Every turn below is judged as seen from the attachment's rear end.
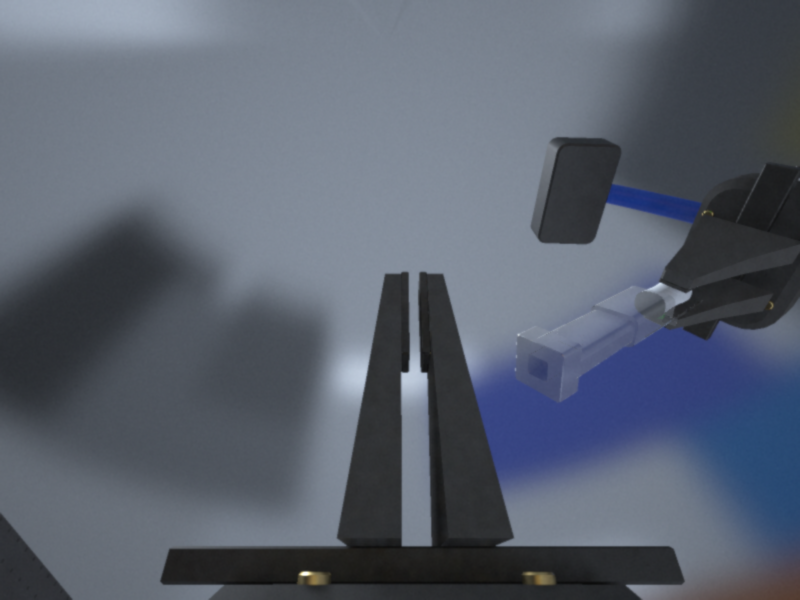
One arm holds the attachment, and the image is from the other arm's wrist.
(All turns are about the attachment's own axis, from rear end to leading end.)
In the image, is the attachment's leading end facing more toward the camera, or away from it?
toward

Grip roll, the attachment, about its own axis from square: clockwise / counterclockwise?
clockwise
